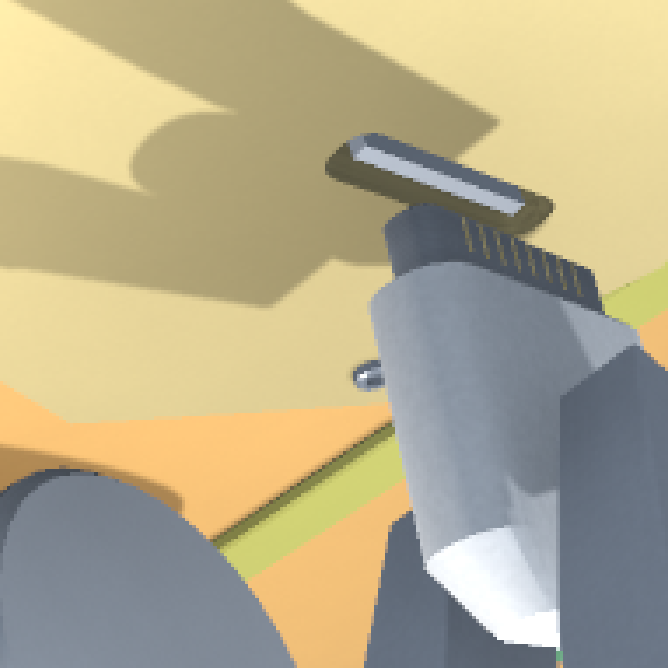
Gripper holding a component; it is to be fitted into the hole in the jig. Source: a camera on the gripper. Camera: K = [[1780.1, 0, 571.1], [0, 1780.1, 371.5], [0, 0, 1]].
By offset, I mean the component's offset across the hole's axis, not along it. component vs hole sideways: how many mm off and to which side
2 mm, right
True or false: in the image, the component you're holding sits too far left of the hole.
False
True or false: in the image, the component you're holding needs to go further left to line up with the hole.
True
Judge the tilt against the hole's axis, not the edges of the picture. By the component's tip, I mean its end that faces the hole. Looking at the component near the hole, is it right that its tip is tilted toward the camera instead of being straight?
Yes
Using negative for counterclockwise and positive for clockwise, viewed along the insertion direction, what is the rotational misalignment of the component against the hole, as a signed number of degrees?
+3°
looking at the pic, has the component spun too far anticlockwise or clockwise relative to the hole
clockwise
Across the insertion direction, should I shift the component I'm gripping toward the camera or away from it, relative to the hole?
I should shift it toward the camera.
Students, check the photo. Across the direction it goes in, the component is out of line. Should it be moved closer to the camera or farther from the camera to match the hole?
Closer
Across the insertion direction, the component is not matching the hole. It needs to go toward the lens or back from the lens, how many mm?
Toward the lens, 3 mm.
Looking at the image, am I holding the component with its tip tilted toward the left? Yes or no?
No
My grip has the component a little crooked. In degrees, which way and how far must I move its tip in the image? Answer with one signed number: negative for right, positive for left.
6°
